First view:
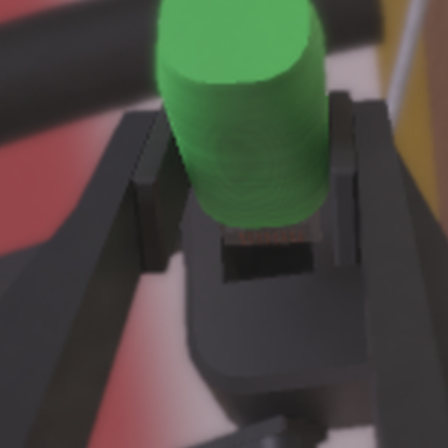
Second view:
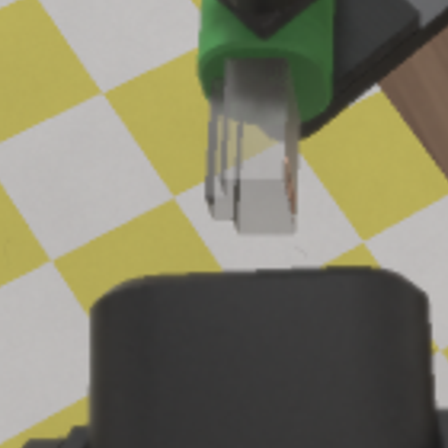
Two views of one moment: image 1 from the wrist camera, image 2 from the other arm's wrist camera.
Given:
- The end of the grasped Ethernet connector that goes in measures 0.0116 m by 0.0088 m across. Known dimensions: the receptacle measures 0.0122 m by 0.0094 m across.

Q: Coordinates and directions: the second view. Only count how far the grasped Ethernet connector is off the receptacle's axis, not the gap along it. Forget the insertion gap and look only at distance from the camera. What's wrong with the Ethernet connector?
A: Too far from the camera.

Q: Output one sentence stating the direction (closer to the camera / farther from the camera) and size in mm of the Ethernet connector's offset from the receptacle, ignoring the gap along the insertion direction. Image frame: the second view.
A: The Ethernet connector is 2.3 mm farther from the camera.

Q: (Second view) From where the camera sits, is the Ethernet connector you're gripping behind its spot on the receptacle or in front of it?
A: Behind

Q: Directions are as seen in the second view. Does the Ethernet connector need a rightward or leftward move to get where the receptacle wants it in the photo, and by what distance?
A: Leftward, 1.2 mm

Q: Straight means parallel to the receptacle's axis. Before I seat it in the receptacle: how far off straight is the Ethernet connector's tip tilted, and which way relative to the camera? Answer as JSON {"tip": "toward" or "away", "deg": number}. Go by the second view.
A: {"tip": "toward", "deg": 3}

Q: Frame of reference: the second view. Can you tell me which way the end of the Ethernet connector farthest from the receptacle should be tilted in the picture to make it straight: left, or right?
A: Left
